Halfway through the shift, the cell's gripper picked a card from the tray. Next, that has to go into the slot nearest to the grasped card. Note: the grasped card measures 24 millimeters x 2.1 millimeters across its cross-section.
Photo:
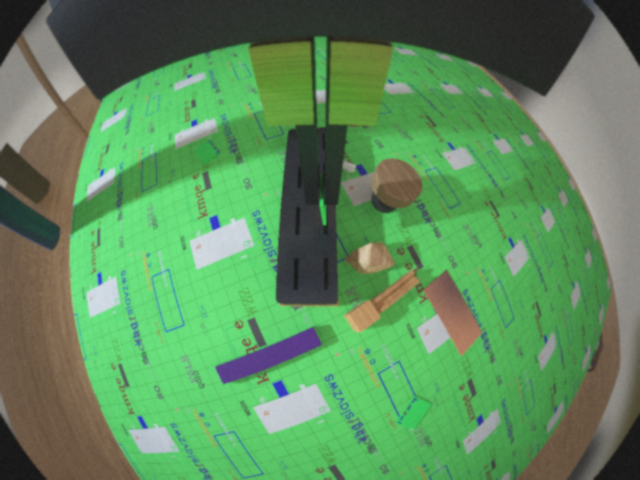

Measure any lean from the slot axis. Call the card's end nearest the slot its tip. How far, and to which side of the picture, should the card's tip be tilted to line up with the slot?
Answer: 2° to the left
